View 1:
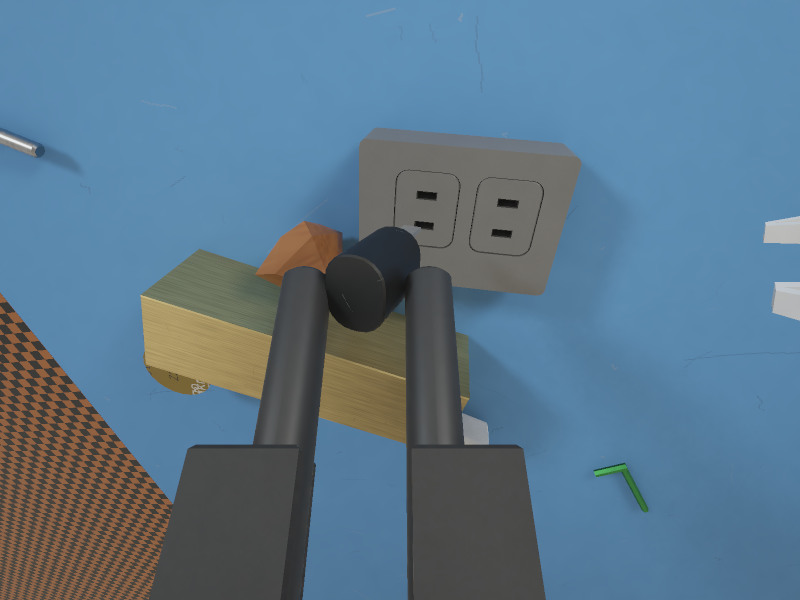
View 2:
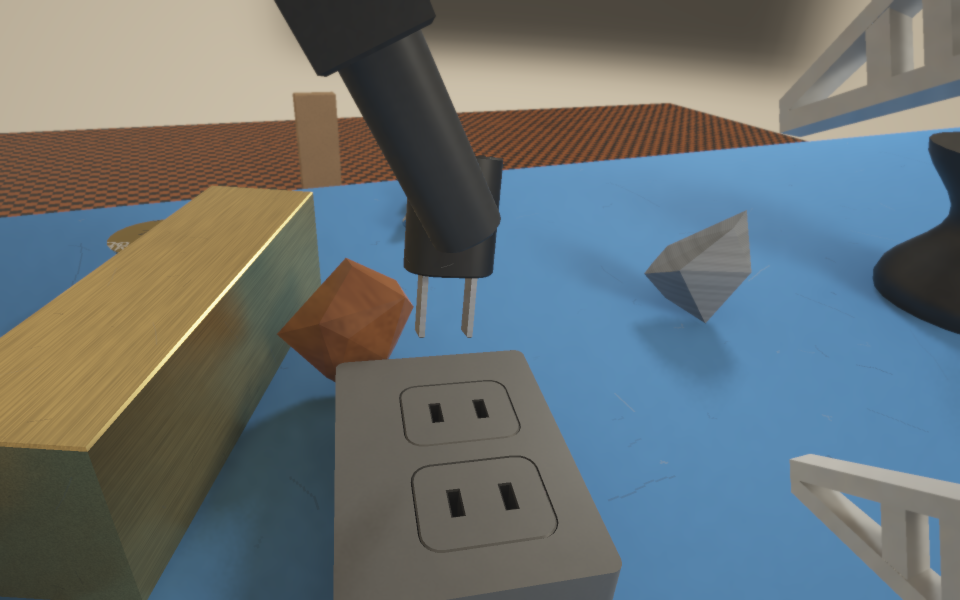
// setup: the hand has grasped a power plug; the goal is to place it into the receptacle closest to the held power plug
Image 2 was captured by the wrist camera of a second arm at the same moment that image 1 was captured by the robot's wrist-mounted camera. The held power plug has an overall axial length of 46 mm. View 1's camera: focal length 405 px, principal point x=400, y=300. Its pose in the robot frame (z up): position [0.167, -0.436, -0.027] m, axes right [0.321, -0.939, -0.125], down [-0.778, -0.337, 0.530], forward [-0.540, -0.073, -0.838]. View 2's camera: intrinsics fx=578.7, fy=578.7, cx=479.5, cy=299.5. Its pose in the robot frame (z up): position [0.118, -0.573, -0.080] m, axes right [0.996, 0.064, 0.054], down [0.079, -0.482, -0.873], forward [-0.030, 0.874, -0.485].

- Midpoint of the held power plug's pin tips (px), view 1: x=412, y=244
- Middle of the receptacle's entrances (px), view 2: x=458, y=410
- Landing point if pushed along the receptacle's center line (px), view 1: x=417, y=220
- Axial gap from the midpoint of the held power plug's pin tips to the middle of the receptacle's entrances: 24 mm
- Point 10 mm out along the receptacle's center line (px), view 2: x=459, y=382
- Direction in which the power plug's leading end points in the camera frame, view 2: [-0.09, 0.97, 0.24]
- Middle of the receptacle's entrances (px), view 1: x=425, y=211
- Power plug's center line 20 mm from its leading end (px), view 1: x=391, y=263

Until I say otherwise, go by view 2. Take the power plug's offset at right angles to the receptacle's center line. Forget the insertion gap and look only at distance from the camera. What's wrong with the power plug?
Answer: Too far from the camera.
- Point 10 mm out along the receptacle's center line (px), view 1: x=423, y=219

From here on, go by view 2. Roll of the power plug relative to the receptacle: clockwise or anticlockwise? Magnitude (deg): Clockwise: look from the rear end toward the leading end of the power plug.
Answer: Anticlockwise, 3°

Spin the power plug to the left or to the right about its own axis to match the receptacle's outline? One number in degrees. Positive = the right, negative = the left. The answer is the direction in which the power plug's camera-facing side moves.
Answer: -3
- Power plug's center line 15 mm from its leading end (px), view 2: x=447, y=279
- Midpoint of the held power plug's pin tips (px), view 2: x=443, y=334

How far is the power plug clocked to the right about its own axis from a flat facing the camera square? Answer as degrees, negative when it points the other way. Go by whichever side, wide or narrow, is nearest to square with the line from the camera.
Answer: 14
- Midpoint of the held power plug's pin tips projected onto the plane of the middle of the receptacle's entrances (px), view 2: x=441, y=405

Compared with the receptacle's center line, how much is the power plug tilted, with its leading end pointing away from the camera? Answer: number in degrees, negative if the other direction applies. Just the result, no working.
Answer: -15

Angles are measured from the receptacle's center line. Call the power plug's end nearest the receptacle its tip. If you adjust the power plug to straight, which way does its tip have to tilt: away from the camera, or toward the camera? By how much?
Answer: Away from the camera, 15 degrees

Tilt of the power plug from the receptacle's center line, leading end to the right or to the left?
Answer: Left

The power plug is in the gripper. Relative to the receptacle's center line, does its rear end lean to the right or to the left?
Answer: Right

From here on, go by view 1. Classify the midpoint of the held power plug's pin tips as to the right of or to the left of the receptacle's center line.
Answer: Left

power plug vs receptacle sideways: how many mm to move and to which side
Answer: 2 mm, right

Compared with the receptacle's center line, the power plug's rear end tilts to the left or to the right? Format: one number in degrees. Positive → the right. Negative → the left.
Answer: -15

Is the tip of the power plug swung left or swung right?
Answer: It's swung right.
